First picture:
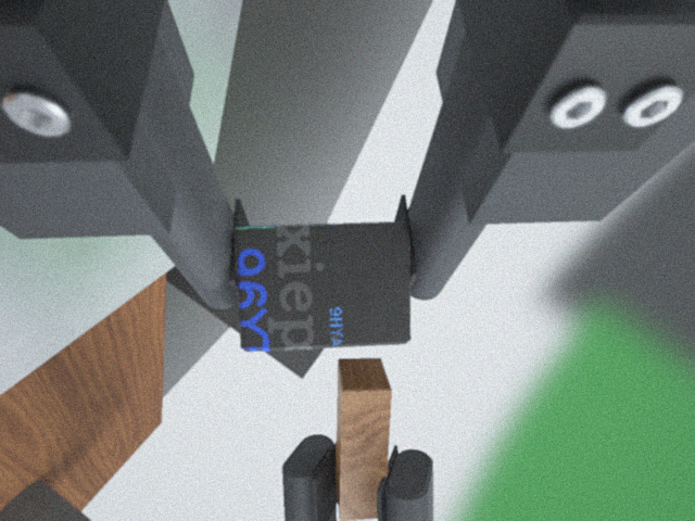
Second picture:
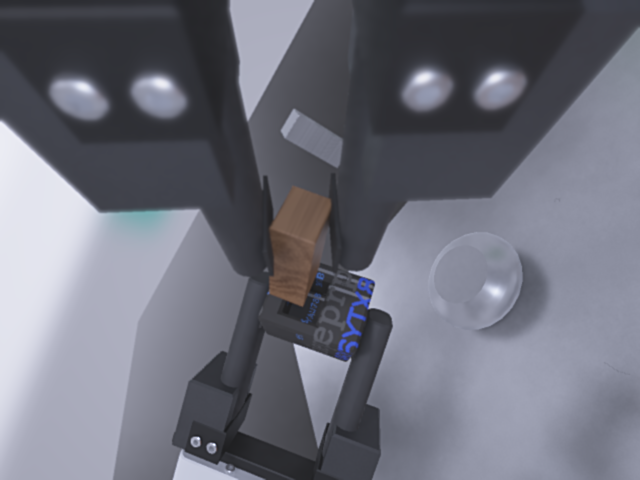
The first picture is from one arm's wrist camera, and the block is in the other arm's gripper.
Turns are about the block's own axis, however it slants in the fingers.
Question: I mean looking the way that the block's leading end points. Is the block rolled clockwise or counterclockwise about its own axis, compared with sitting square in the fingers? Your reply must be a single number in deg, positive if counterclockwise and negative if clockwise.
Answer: -23

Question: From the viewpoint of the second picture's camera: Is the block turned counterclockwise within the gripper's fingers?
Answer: No
